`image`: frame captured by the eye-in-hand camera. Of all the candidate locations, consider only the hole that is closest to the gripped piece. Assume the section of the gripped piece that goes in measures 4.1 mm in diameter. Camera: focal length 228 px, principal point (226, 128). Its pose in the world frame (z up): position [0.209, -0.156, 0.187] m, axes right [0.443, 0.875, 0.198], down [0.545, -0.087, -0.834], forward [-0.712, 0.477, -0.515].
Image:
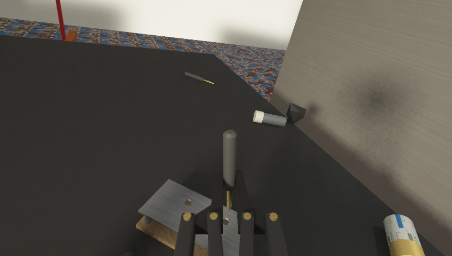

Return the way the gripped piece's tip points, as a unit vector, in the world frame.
[0.10, 0.17, -0.98]
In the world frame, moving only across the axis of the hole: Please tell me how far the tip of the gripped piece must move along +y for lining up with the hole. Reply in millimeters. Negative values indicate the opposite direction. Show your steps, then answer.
Move right ≈ -0.4 mm, along [0.67, 0.74, 0.00]
Move farther from the camera ≈ 2.0 mm, along [-0.74, 0.67, 0.00]
y: -0.4 × 0.74 + 2.0 × 0.67 = 1.0 mm
So: 1.0
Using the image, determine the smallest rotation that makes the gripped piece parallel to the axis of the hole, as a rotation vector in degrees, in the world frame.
[-10, 6, 0]
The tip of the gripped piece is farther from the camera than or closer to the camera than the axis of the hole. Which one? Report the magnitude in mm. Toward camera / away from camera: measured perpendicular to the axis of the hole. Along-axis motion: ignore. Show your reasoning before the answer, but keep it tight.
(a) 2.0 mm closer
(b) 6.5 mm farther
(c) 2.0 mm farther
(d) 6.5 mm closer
Tip at (229, 210), hole at (225, 221)
Gap along the axis ≈ 16.4 mm
Pushed straight in, it lands at (225, 223)
Its miss has a component of 2.0 px closer to the camera
Scale that way ≈ 1.02 px/mm
Offset = 2.0 / 1.02 = 2.0 mm
So: a
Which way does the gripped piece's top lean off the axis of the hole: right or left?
Left
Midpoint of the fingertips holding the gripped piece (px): (229, 174)
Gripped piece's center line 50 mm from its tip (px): (229, 161)
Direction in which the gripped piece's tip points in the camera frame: [0.00, 0.86, 0.52]
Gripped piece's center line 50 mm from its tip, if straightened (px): (244, 163)
